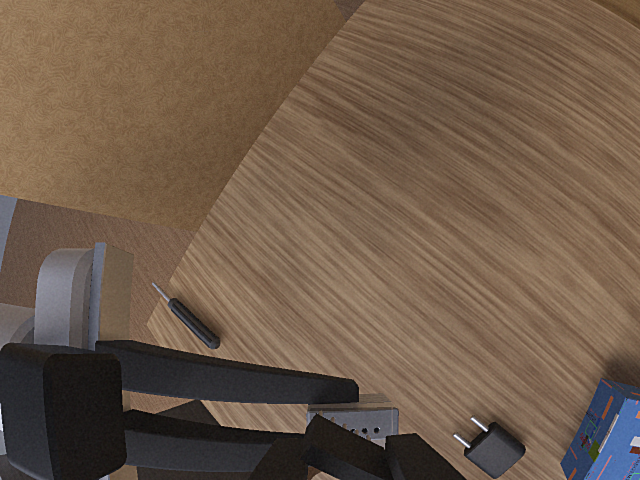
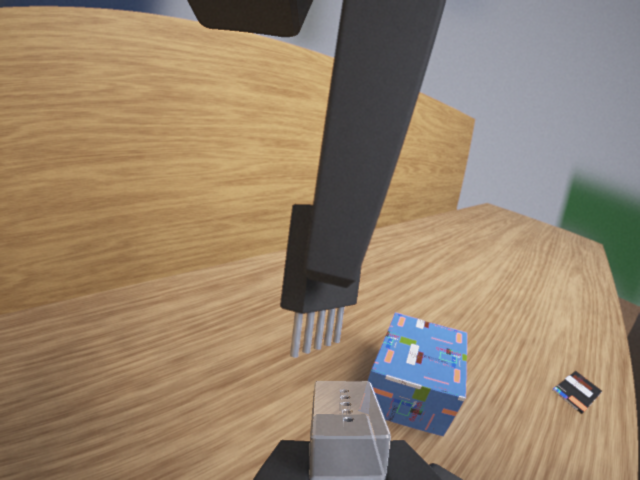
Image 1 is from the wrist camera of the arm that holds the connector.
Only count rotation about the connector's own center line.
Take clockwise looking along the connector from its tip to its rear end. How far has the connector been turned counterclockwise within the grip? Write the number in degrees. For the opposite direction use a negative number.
31
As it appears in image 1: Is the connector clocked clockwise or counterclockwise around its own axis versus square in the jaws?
Clockwise
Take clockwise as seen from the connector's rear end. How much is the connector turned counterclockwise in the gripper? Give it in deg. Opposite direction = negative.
-31
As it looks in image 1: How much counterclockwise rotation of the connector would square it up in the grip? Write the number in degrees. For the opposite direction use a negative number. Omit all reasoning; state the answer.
31
